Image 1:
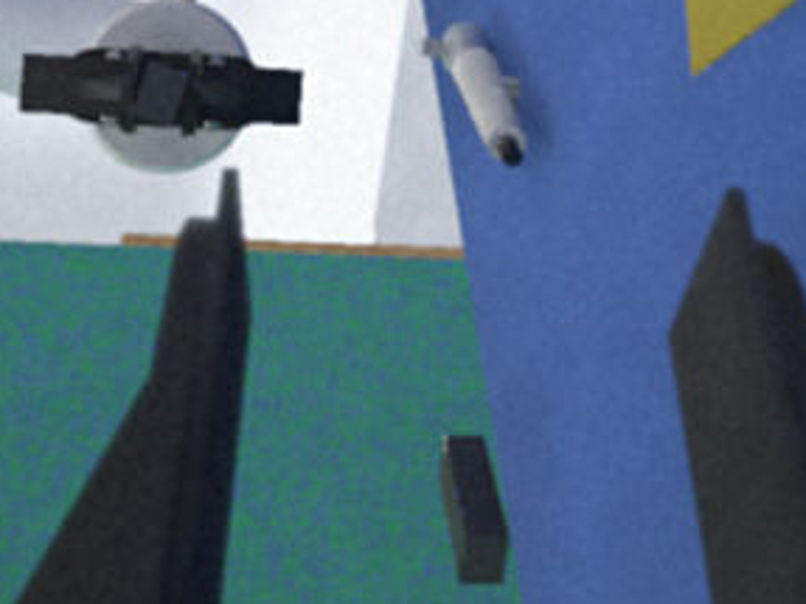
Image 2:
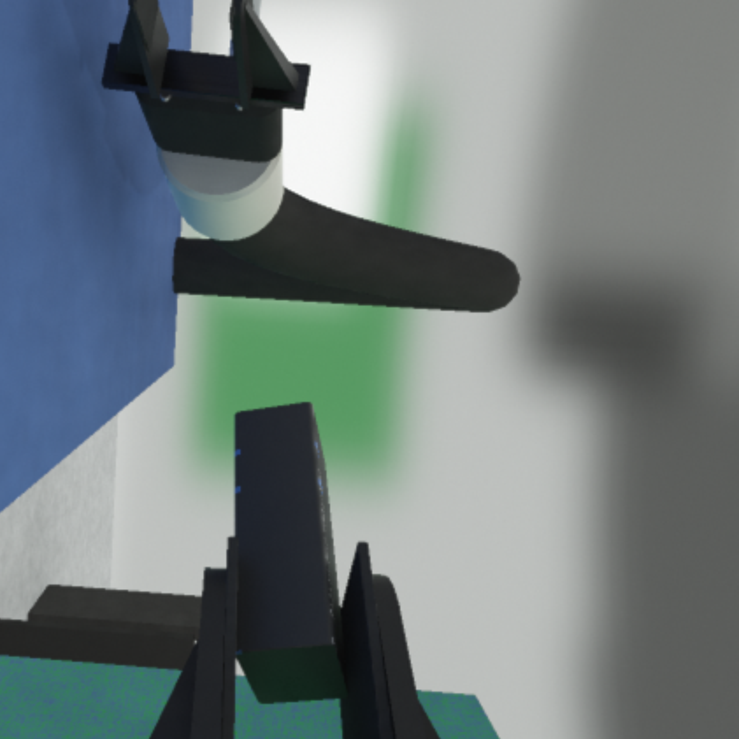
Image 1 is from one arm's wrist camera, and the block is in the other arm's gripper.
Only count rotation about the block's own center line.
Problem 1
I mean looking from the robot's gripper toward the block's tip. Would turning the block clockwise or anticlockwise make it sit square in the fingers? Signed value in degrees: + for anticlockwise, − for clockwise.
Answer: -14
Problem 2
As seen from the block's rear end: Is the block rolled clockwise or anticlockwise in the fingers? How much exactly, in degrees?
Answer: anticlockwise, 14°
